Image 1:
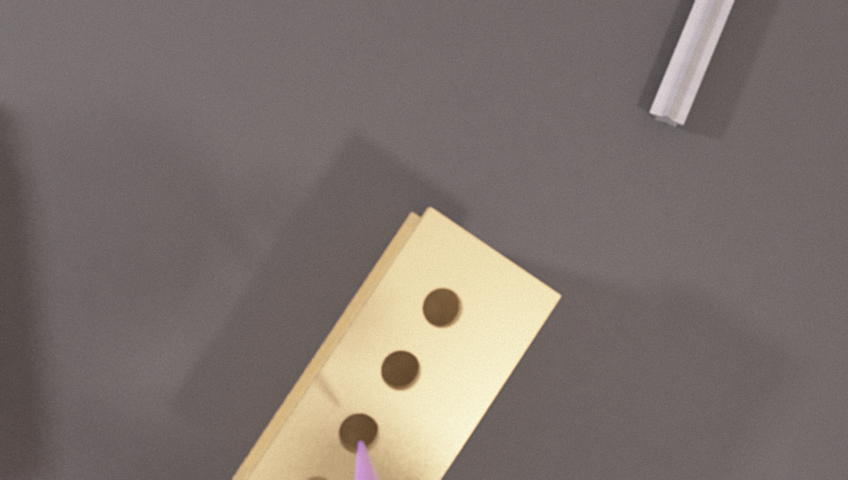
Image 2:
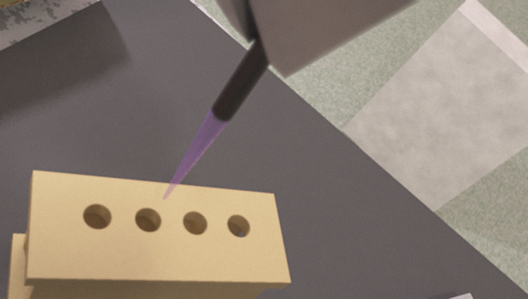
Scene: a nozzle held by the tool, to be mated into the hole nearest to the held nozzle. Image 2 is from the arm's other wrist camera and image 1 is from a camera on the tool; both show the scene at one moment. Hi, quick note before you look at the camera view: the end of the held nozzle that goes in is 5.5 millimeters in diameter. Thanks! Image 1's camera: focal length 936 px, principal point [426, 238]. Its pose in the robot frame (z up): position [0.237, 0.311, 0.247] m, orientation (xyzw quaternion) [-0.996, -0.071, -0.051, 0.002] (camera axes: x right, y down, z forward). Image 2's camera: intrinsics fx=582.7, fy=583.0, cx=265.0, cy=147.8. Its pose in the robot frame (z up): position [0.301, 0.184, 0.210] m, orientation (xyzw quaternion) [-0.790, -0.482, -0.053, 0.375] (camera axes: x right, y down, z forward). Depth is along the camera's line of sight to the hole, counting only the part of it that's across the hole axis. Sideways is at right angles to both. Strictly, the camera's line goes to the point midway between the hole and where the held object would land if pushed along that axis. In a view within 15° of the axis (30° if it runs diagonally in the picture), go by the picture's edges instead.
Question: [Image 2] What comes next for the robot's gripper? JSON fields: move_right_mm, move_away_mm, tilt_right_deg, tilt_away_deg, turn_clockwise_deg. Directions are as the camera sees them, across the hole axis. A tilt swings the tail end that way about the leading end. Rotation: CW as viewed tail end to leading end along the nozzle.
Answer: {"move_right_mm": -0.3, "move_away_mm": -0.7, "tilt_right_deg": 0, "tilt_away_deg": 0, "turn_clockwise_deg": 0}
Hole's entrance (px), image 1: [359, 433]
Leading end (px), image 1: [361, 444]
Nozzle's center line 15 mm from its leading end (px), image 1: [364, 462]
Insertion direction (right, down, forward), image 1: [-0.10, 0.00, 0.99]
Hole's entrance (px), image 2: [148, 219]
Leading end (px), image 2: [164, 198]
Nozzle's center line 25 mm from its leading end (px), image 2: [193, 154]
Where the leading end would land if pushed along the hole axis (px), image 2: [150, 218]
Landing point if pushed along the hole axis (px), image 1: [359, 429]
